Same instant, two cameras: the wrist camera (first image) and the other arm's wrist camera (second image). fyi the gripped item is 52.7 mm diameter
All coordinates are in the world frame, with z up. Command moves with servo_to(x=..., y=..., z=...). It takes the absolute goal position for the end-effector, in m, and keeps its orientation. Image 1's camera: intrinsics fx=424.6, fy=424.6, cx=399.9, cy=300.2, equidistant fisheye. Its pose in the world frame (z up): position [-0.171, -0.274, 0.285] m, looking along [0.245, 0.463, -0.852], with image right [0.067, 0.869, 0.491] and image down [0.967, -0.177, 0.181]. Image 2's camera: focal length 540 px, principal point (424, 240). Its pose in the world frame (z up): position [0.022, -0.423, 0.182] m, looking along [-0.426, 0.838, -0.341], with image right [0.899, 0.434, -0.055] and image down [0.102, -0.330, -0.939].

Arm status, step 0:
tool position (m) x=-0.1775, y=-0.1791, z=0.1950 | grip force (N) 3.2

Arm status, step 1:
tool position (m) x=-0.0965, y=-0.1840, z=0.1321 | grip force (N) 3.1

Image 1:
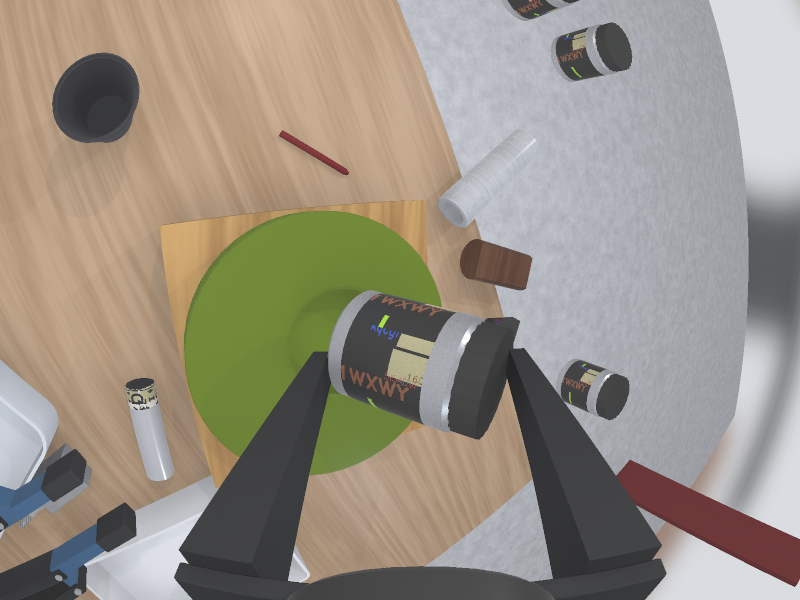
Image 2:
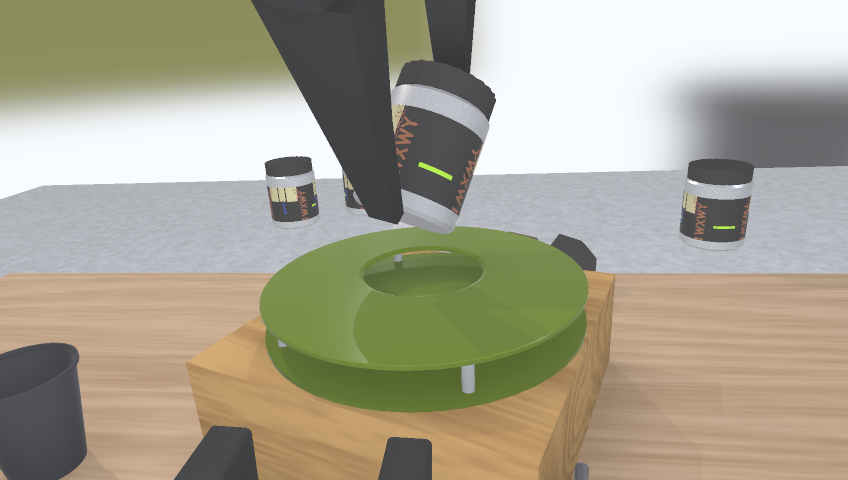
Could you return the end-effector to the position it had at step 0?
servo_to(x=-0.1775, y=-0.1791, z=0.1950)
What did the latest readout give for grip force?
3.1 N
